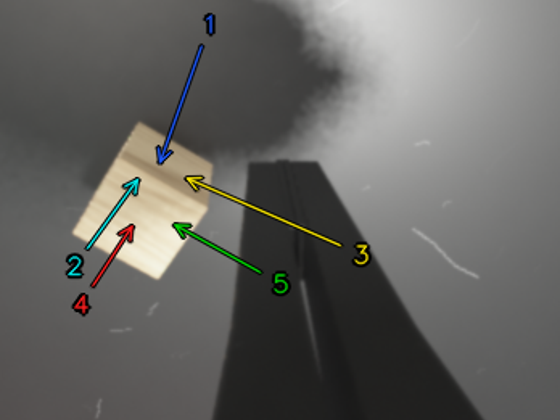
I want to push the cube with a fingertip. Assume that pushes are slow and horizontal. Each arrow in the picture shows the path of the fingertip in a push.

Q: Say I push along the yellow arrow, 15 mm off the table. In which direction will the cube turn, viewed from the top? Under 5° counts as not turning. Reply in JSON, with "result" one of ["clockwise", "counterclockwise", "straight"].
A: {"result": "counterclockwise"}
